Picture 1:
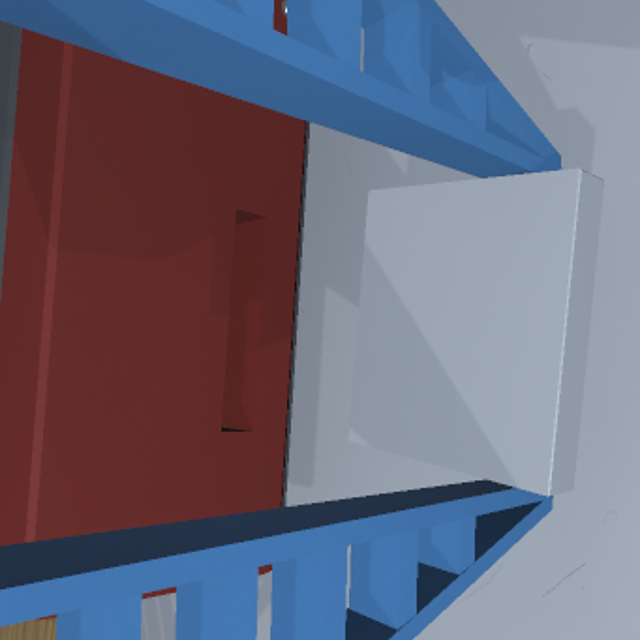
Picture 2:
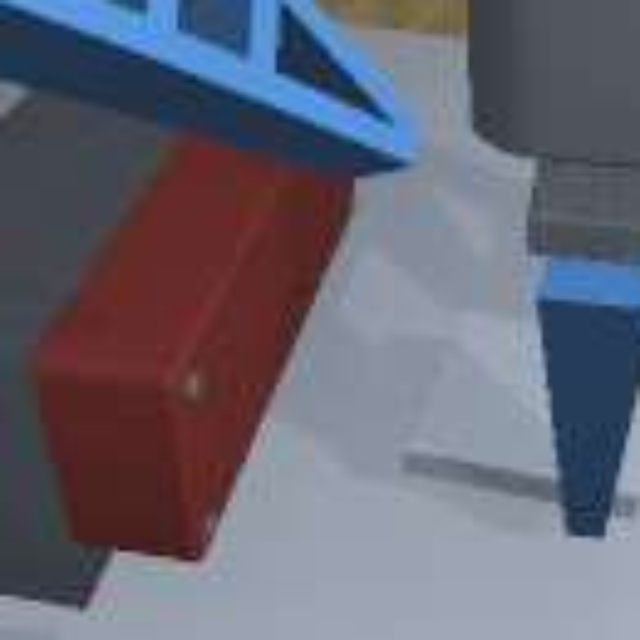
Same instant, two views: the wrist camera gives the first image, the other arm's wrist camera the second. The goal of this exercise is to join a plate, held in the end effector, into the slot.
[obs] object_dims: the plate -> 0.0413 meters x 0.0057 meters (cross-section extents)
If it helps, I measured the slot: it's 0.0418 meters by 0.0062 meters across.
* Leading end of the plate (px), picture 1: (371, 318)
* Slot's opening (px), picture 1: (244, 321)
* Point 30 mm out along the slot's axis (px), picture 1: (341, 316)
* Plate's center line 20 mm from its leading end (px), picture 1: (455, 325)
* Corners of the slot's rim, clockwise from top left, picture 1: (236, 208), (267, 217), (253, 431), (221, 432)
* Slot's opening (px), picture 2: (274, 345)
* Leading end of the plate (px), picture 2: (434, 387)
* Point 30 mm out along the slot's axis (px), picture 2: (430, 365)
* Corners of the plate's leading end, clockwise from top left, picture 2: (461, 311), (460, 333), (403, 472), (403, 449)
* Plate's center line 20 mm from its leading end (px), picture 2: (537, 407)
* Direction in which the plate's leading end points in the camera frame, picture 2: [-0.96, -0.21, 0.19]
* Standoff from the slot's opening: 30.8 mm
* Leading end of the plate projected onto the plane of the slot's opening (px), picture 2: (276, 366)
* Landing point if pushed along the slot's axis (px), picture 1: (271, 323)

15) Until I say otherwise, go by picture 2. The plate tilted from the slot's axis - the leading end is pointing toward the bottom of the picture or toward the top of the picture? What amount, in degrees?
2.8 degrees up

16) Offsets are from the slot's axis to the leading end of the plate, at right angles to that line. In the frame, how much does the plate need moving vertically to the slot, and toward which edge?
3.9 mm, toward the top edge

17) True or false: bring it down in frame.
False

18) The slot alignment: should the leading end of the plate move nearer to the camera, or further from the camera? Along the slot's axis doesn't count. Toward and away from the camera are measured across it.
Nearer

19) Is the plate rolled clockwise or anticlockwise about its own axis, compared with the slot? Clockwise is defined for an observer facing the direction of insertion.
Anticlockwise

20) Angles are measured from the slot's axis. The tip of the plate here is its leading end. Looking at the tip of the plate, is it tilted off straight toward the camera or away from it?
Away

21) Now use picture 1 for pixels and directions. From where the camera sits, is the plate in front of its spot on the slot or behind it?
behind

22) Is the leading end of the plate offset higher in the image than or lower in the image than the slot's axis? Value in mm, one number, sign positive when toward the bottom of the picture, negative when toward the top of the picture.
0.5
